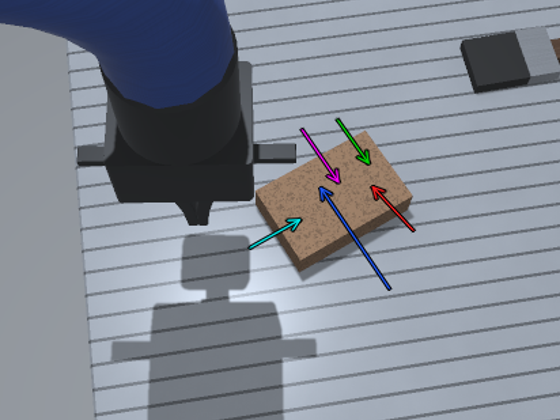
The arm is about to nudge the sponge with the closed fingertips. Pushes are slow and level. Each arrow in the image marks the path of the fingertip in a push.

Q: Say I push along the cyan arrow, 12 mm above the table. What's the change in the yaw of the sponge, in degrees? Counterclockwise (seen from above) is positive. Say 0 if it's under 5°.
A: 0
